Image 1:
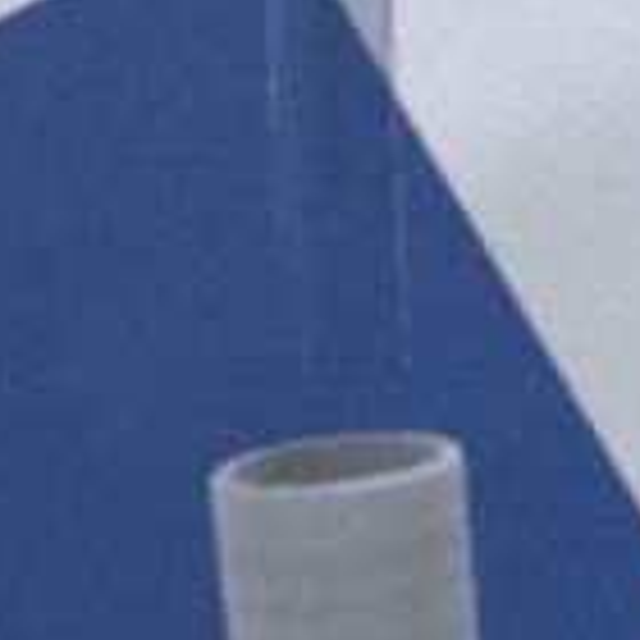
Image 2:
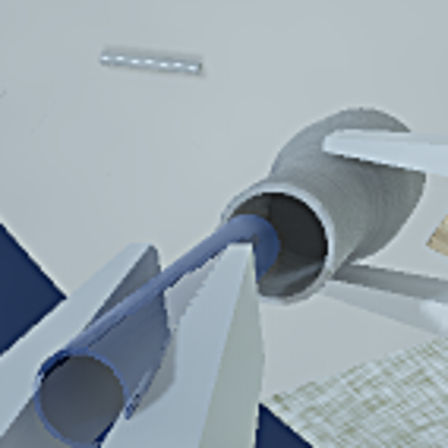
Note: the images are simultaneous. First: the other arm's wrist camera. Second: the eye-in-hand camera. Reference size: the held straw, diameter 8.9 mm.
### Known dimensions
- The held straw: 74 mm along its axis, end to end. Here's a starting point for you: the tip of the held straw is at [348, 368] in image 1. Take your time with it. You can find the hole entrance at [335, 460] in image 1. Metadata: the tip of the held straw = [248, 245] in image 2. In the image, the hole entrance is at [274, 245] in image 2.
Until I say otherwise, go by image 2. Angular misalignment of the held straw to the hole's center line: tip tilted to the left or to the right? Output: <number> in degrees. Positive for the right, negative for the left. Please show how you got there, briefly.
Tip at [248, 245]
50 mm back along its center line: [154, 330]
If it were straight, that would be at [132, 336]
The difference has a component of 22.3 px to the right
At about 9.08 px/mm, that's 22.3 / 9.08 = 2.5 mm
Its rear end leans asin(2.5 / 50) = 3° that way, so its tip points to the left
So: -3
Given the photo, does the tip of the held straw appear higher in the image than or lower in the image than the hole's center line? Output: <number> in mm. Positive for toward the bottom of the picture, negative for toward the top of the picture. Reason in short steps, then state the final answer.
Tip at [248, 245], hole at [274, 245]
Gap along the axis ≈ 6.3 mm
Pushed straight in, it lands at [258, 237]
Its miss has a component of 8.4 px toward the top of the picture
Scale that way ≈ 6.7 px/mm
Offset = 8.4 / 6.7 = 1.3 mm
So: -1.3
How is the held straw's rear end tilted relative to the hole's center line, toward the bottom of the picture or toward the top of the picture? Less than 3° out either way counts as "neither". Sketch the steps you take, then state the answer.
Tip at [248, 245]
50 mm back along its center line: [154, 330]
If it were straight, that would be at [132, 336]
The difference has a component of 5.9 px toward the top of the picture
At about 9.49 px/mm, that's 5.9 / 9.49 = 0.6 mm
Its rear end leans asin(0.6 / 50) = 1° that way, so its tip points toward the bottom of the picture
So: neither
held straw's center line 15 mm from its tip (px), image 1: [336, 166]
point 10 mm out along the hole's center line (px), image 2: [259, 258]
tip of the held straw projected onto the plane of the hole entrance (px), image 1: [355, 452]
